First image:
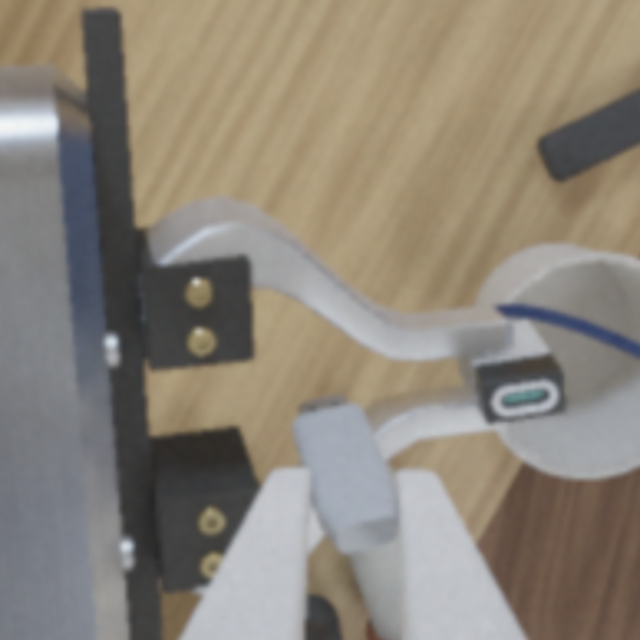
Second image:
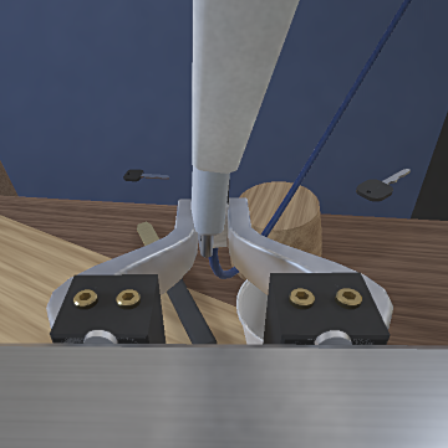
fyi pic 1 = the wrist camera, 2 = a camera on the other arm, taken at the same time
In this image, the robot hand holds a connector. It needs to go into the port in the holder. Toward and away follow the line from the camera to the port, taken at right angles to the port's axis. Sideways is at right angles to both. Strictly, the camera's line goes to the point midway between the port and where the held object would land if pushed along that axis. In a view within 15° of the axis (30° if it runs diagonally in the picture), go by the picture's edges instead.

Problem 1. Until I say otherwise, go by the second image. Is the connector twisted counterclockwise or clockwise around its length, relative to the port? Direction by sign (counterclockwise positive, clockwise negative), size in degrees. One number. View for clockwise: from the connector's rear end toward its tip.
2

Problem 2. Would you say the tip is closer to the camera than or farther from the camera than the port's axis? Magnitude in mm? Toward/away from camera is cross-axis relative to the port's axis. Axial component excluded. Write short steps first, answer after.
The second image: tip at (204, 246), port at (212, 166)
The first image: tip at (321, 403), port at (525, 398)
Let g be the gap along the axis, d the offset away from the second image's camera, and s the offset to the right in the second image
s ≈ -1.9 mm
In the second image it looks -17.1 mm out along the axis: 0.86 g + 0.51 d = -17.1
In the first image it looks -29.0 mm across the axis (right is positive): 0.87 d - 0.5 s = -29.0
Solving: g = 0.5 mm, d = -34.4 mm
=> closer, 34.4 mm

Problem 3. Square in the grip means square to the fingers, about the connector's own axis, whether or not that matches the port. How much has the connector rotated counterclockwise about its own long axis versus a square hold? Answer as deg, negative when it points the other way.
9
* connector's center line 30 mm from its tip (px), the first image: (356, 502)
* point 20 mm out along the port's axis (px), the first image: (557, 451)
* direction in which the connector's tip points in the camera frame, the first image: [-0.21, -0.31, 0.93]
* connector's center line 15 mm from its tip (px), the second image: (209, 185)
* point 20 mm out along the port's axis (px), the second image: (212, 93)
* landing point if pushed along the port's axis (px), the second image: (204, 247)
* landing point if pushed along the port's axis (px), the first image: (321, 402)
